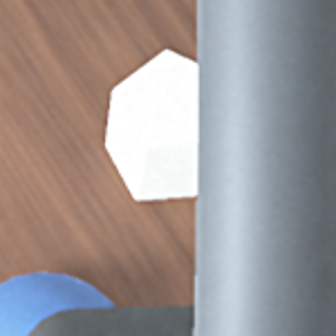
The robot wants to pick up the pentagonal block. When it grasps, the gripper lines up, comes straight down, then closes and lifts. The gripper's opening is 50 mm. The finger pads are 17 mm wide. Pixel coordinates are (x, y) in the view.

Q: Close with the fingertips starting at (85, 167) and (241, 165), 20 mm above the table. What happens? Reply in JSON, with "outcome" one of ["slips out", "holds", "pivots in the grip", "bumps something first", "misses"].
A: {"outcome": "holds"}
